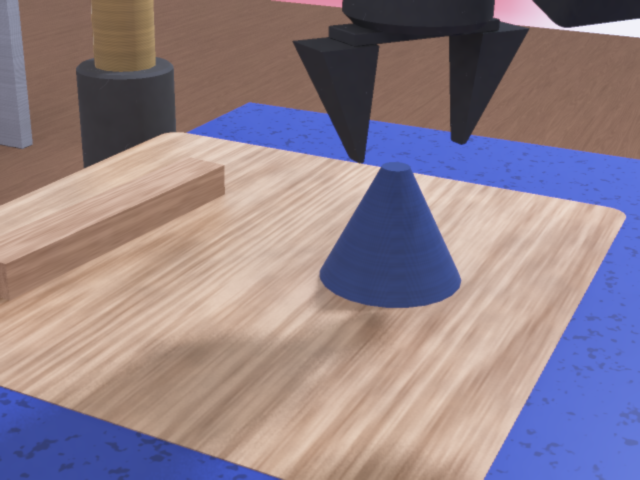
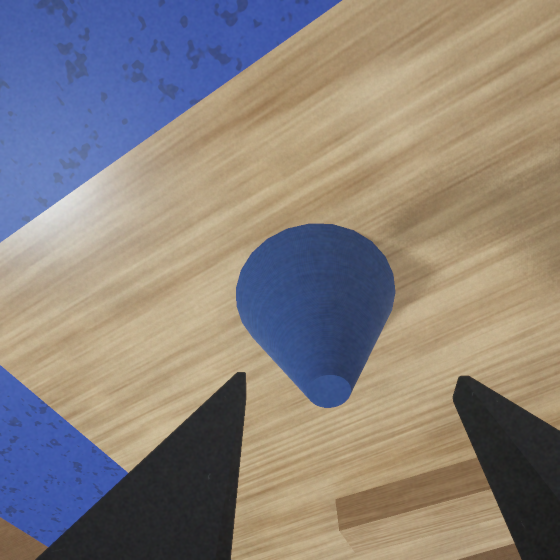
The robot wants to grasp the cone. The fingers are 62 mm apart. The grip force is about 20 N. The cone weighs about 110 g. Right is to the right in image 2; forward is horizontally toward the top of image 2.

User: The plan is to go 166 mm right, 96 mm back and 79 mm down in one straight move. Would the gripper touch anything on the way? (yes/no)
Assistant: yes
